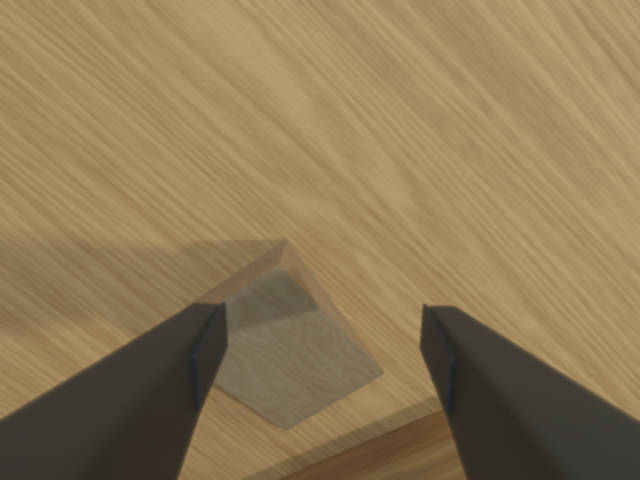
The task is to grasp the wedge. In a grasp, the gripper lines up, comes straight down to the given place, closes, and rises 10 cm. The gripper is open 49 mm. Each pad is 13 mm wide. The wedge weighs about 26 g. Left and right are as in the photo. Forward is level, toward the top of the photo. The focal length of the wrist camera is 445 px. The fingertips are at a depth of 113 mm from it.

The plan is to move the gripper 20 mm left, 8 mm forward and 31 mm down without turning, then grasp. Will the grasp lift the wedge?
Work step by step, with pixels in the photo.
Open fingertips: [183, 257] and [338, 259]
Their height above the table: 15 mm
Way in: clear.
The fingers overlap it by 11 mm from their tips.
They meet a corner or a slope.
That's too steep for friction to hold.
Answer: No

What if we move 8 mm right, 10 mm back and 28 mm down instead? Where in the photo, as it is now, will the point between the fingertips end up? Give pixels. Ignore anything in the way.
[348, 313]

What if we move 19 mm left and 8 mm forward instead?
[246, 296]

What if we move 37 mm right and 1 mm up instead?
[471, 328]
